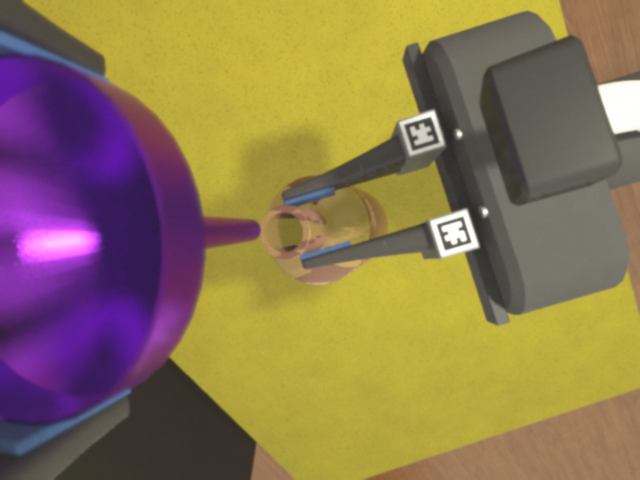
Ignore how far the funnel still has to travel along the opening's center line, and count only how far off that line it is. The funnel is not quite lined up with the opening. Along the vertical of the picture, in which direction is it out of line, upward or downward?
Upward
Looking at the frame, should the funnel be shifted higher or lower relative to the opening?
Lower
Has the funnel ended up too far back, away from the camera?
Yes
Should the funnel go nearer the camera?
Yes
